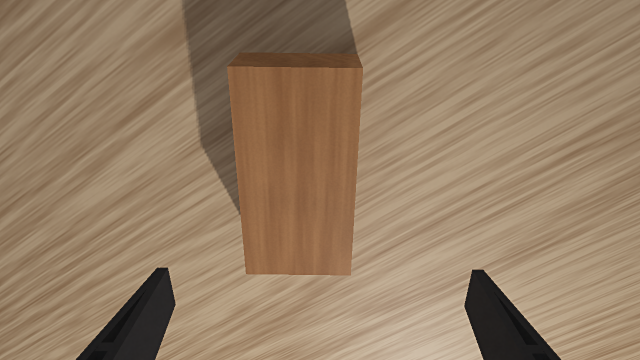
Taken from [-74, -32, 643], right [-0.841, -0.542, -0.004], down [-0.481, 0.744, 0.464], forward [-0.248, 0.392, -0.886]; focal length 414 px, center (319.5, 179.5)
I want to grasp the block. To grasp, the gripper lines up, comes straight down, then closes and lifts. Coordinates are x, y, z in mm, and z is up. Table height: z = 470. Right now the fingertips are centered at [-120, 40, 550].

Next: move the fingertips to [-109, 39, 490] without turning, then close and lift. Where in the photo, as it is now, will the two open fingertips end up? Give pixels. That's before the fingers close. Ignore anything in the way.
[195, 176] and [404, 177]

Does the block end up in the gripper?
Yes
